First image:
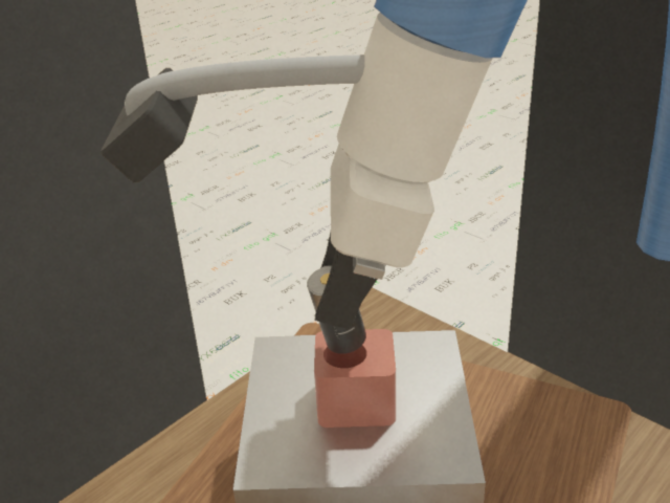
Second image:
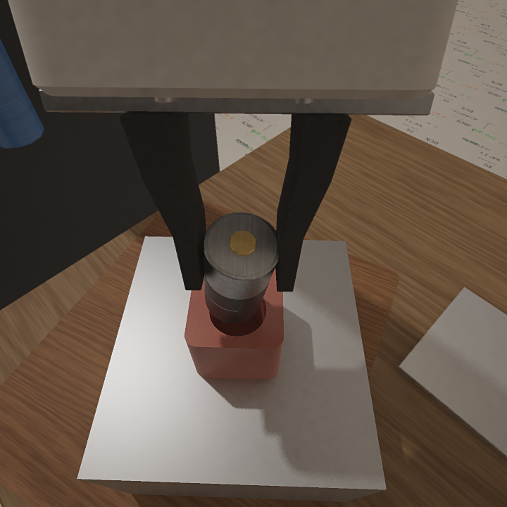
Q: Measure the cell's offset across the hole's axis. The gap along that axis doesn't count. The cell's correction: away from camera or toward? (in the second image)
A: Toward the camera.
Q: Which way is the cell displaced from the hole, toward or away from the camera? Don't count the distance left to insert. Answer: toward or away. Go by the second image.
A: away
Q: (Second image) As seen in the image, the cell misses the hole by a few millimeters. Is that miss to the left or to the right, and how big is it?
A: To the left, 1.6 mm
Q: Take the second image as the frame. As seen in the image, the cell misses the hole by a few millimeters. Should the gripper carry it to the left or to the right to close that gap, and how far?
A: To the right, 1.6 mm
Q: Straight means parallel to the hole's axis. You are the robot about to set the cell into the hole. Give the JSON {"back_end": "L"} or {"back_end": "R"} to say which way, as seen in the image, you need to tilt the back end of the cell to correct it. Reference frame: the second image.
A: {"back_end": "L"}
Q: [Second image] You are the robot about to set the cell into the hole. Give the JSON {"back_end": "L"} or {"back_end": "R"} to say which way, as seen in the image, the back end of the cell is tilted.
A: {"back_end": "R"}
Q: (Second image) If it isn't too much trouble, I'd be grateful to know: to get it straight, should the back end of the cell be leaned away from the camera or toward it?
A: Away
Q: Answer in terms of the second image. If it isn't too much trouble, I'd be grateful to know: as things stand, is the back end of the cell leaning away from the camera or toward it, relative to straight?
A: Toward
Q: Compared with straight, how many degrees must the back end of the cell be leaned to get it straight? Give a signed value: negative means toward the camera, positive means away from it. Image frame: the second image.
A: +11°
